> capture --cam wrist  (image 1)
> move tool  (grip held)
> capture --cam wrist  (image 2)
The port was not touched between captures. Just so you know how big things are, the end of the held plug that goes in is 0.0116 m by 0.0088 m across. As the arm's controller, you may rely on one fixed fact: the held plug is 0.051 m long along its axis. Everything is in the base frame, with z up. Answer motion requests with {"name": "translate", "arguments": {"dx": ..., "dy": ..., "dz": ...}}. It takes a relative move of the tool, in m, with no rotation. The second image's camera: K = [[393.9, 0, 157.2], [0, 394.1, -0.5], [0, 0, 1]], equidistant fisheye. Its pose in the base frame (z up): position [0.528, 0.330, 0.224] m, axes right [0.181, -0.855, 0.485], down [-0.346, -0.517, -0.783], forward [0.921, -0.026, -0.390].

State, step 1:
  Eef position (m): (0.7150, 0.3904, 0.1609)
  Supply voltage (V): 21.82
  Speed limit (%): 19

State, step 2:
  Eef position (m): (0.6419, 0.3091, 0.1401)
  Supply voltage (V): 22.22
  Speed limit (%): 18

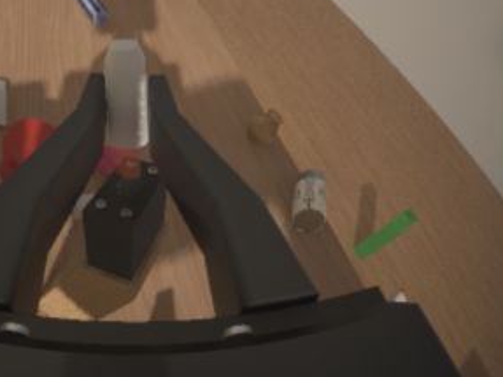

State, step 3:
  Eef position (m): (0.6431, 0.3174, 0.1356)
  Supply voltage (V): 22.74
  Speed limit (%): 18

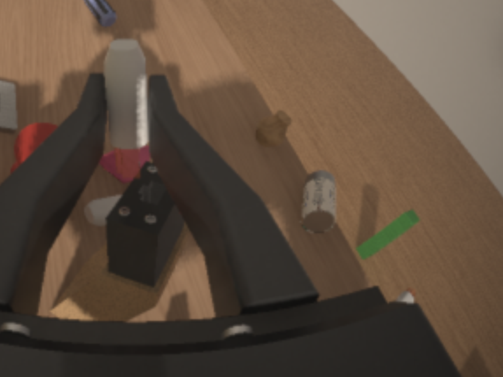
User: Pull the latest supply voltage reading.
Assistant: 22.74 V
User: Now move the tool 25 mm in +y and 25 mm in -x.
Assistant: {"name": "translate", "arguments": {"dx": -0.0250, "dy": 0.0250, "dz": 0.0000}}
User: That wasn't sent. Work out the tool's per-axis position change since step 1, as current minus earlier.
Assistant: (-0.0719, -0.0730, -0.0253)
